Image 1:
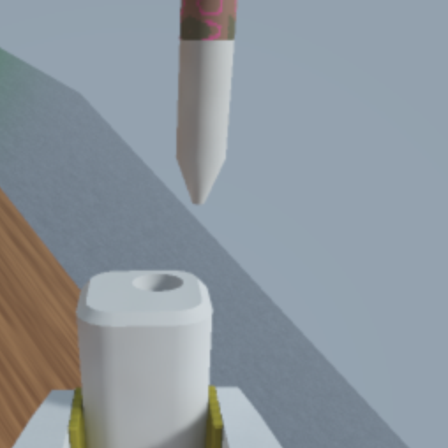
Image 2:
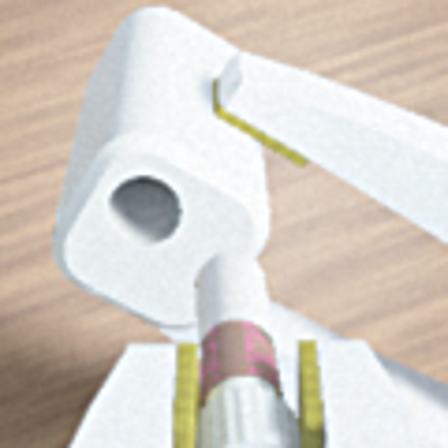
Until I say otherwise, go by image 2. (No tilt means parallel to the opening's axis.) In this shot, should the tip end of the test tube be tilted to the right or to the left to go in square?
It should be tilted to the right.
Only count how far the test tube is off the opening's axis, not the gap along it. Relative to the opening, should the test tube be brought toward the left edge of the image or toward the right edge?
It should be brought toward the left edge.
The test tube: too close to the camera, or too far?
Too close
